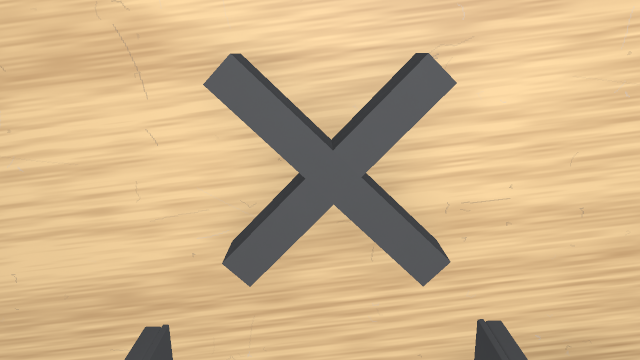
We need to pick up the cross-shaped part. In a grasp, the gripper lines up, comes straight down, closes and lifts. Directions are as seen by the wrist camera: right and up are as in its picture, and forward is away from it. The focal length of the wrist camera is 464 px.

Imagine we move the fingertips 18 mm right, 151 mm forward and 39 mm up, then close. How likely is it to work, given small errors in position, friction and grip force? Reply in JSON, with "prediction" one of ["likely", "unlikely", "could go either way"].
{"prediction": "unlikely"}
